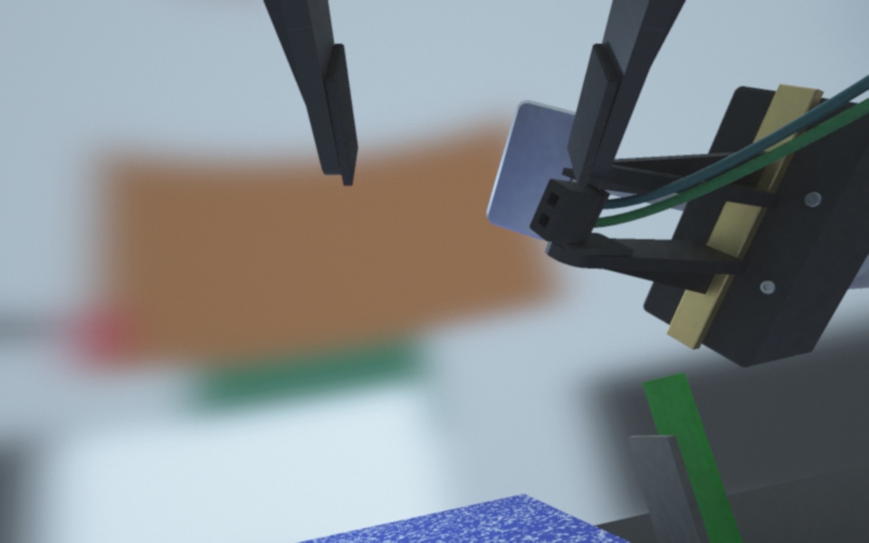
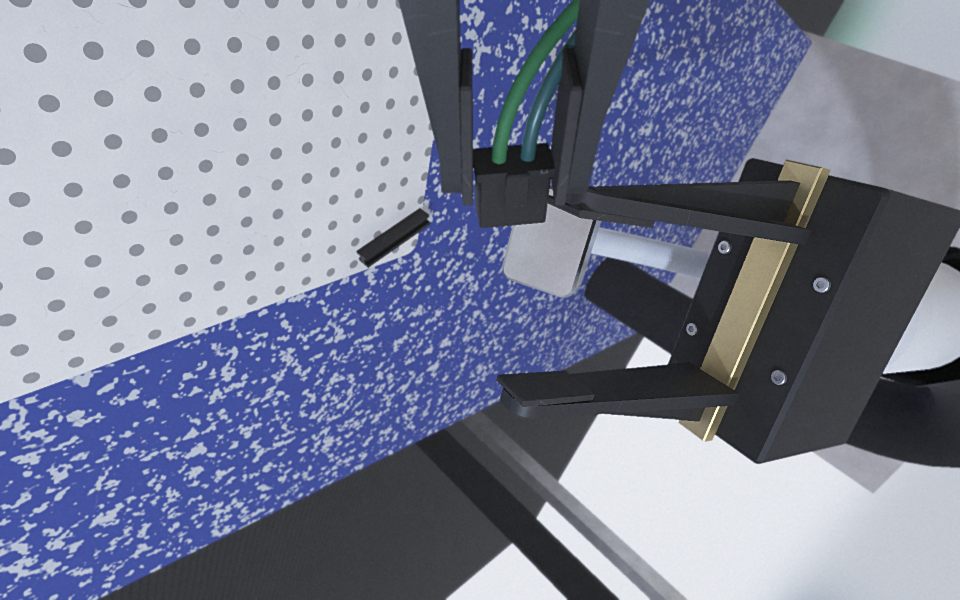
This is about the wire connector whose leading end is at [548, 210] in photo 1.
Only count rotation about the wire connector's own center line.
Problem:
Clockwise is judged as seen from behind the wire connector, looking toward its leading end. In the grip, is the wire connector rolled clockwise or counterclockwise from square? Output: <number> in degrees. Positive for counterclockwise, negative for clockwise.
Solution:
7
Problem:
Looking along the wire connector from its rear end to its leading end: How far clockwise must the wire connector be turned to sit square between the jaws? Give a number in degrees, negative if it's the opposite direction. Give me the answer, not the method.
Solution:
7
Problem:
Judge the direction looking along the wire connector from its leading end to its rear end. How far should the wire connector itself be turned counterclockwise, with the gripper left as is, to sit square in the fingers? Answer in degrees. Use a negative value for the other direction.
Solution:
7
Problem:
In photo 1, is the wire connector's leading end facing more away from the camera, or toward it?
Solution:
toward
